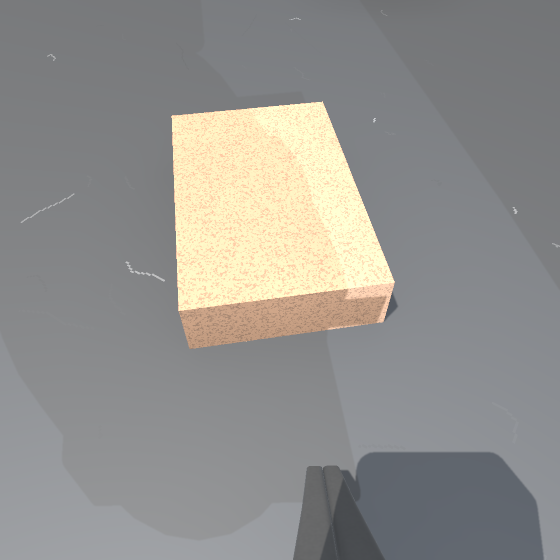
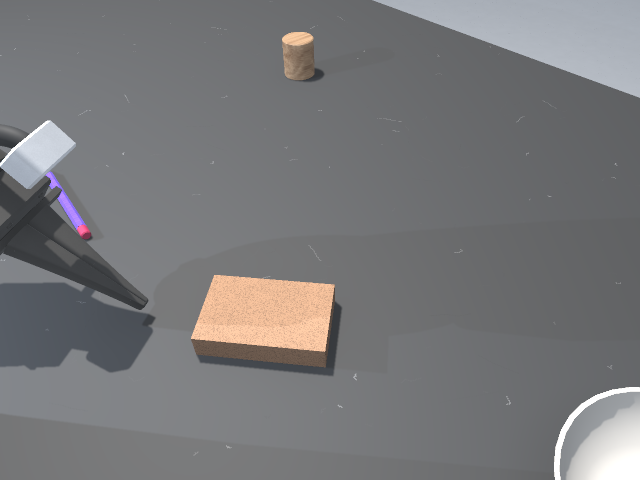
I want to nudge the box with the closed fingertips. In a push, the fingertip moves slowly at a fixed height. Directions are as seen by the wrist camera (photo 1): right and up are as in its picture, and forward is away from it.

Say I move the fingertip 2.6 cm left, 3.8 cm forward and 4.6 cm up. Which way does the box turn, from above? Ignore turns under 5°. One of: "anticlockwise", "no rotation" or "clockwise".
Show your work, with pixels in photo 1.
The push goes from (322, 482) to (229, 286).
In photo 1, it goes mostly up.
The center of mass is at (265, 207). Projected to the push's height, it's at (265, 202).
The push's line passes left of the center of mass.
Pushing up, left of the center of mass, turns it clockwise.
Answer: clockwise

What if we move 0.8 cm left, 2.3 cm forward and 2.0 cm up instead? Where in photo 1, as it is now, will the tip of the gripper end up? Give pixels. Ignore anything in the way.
(285, 378)

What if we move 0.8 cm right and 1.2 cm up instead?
(354, 430)
